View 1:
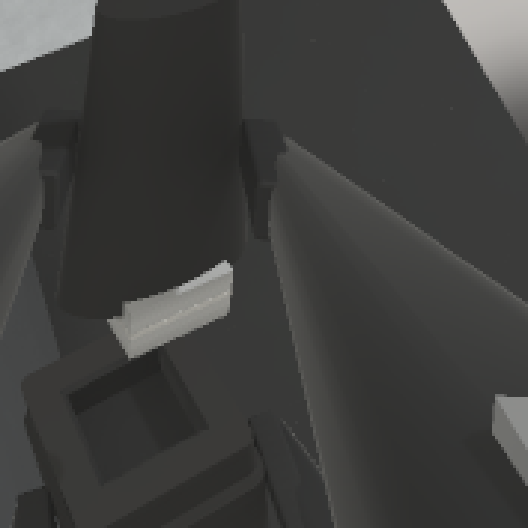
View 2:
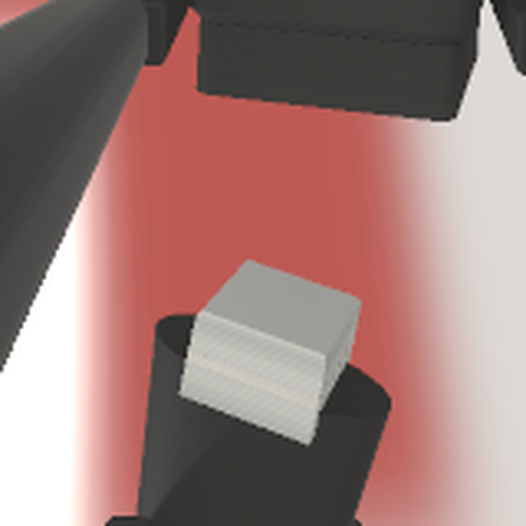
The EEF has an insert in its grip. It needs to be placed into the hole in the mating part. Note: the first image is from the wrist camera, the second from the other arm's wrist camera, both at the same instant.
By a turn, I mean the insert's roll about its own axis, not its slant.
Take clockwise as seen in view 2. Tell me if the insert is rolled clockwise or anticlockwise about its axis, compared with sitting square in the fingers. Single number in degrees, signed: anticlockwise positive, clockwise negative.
-31

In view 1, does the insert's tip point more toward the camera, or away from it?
Away

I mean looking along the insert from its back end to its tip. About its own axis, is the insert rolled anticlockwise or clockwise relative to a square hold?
Anticlockwise

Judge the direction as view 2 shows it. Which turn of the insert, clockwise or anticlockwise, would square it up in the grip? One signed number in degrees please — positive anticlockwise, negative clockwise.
+31

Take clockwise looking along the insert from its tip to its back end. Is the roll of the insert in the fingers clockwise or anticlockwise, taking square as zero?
Clockwise
